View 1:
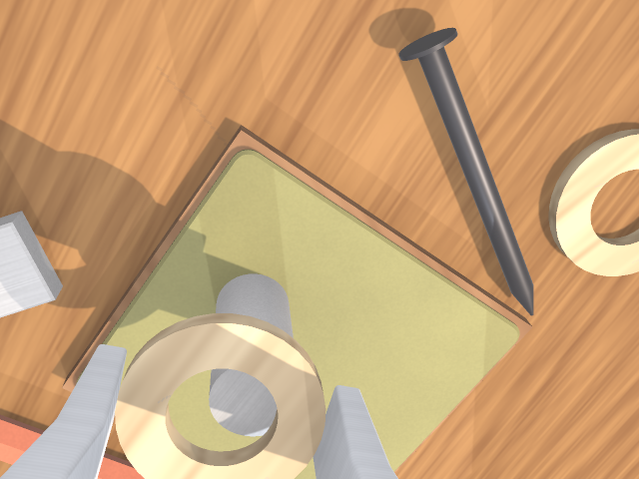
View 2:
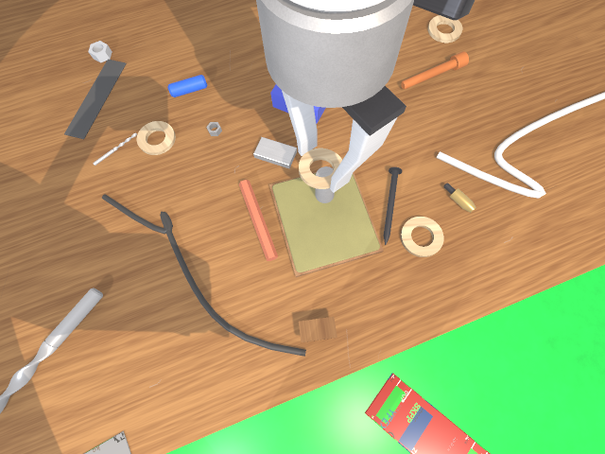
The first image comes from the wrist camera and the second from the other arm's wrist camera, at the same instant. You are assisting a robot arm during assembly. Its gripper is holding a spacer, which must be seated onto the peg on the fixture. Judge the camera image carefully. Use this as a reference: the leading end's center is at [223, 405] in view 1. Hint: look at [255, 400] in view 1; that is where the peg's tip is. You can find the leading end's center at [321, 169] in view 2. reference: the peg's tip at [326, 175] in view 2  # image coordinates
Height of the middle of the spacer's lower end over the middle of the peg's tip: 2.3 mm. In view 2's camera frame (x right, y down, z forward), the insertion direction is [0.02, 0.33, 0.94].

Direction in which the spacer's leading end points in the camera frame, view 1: [-0.09, -0.30, 0.95]
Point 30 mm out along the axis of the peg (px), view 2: [327, 157]
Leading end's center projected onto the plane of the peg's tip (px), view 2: [321, 171]
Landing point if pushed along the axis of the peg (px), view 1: [223, 397]
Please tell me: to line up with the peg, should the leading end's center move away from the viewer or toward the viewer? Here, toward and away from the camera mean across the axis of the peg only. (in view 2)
Toward
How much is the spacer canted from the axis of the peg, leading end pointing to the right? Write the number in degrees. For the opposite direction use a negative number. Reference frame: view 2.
-3
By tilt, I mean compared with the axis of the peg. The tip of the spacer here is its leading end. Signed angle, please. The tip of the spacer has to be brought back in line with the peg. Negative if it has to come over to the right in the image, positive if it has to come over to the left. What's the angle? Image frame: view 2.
-3°
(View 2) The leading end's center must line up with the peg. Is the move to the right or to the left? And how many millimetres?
Right, 4.6 mm
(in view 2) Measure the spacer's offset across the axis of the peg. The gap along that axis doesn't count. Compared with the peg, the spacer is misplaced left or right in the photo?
Left
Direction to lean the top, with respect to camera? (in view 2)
Toward the camera.
